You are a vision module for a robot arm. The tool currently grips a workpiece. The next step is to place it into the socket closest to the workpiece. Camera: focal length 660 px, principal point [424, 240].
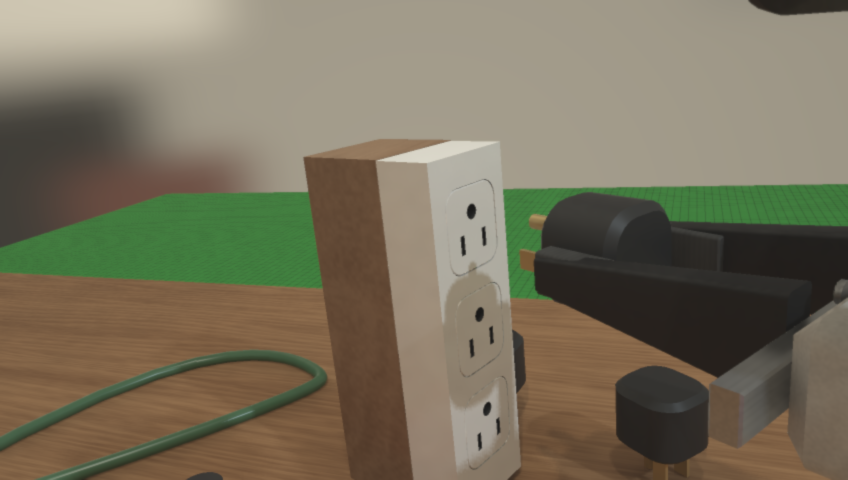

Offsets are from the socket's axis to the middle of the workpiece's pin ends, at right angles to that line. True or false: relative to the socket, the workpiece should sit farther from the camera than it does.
True
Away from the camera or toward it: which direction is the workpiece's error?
Toward the camera.
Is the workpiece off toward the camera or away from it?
toward
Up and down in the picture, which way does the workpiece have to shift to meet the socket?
Up
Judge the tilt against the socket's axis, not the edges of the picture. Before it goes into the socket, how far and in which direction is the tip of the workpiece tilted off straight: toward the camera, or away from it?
11° away from the camera
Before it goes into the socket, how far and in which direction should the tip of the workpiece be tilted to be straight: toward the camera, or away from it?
11° toward the camera
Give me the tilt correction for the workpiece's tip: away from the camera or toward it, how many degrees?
Toward the camera, 11°
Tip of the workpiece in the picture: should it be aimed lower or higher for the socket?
lower
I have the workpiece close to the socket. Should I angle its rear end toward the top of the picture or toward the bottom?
Top
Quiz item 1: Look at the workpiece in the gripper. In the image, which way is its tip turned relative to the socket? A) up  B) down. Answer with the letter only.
A
